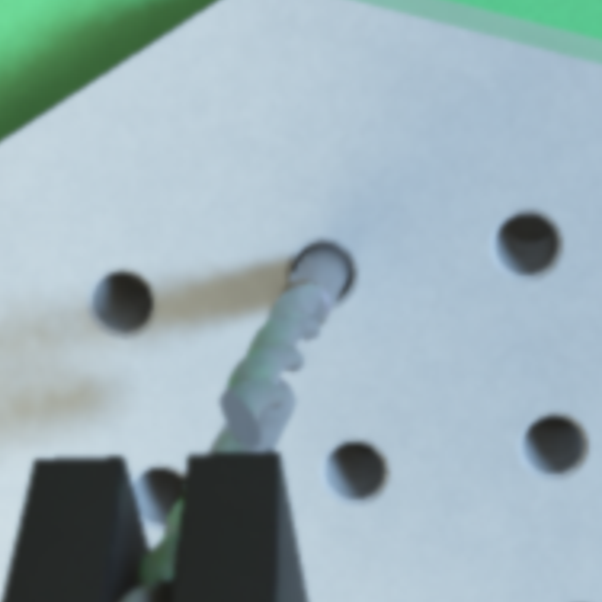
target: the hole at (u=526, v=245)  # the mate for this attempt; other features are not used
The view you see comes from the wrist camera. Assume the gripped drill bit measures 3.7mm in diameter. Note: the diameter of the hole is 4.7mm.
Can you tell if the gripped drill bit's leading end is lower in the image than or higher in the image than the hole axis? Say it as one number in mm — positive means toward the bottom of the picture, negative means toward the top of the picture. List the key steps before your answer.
Leading end at (269, 399), hole at (526, 245)
Gap along the axis ≈ 15.5 mm
Pushed straight in, it lands at (296, 349)
Its miss has a component of 108.5 px toward the bottom of the picture
Scale that way ≈ 13.36 px/mm
Offset = 108.5 / 13.36 = 8.1 mm
So: 8.1

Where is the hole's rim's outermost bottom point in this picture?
(525, 276)

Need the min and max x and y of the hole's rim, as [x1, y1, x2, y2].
[494, 213, 558, 276]

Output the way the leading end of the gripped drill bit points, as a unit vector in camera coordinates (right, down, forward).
[0.09, -0.37, 0.92]
